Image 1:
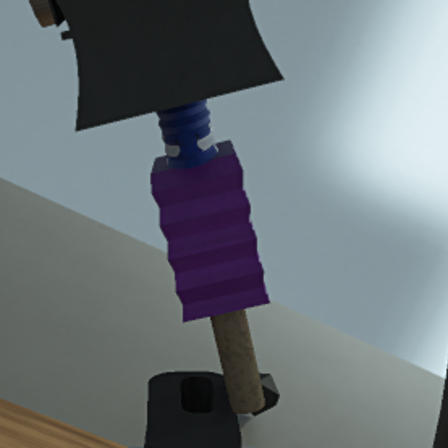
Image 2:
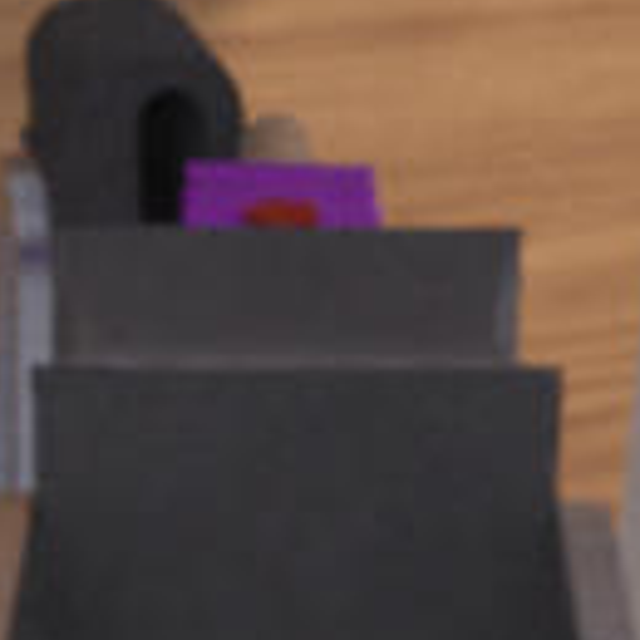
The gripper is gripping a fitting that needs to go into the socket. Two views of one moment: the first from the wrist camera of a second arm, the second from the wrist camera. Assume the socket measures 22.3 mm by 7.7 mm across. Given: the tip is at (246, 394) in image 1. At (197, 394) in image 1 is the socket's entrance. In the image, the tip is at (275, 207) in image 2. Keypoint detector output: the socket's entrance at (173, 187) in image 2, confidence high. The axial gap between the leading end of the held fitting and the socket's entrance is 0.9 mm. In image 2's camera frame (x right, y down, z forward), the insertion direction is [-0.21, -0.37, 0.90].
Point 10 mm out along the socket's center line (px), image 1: (197, 353)
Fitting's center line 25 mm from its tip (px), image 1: (223, 291)
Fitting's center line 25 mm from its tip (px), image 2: (279, 290)
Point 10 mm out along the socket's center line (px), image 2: (192, 218)
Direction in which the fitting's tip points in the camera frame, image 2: [0.02, -0.38, 0.92]
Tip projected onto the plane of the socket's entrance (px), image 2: (273, 204)
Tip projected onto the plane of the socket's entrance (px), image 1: (246, 398)
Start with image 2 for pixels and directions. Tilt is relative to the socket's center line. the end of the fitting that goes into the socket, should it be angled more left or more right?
left
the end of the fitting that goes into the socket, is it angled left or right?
right
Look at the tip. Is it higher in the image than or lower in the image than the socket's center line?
Lower
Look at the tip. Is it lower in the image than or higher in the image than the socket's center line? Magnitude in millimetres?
2.7 mm lower
